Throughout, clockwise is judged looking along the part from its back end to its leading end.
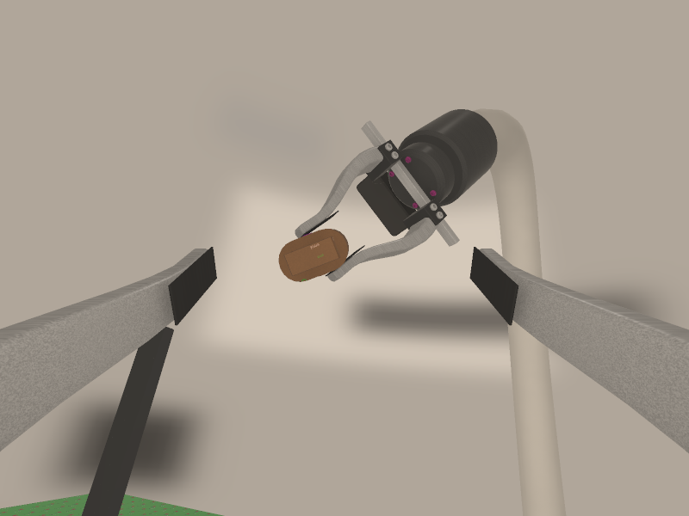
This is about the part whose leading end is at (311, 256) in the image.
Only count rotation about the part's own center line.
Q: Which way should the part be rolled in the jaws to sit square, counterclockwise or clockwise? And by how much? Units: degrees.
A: Clockwise, 16°

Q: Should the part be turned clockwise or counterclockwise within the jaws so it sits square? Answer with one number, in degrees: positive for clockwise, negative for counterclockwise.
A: 16
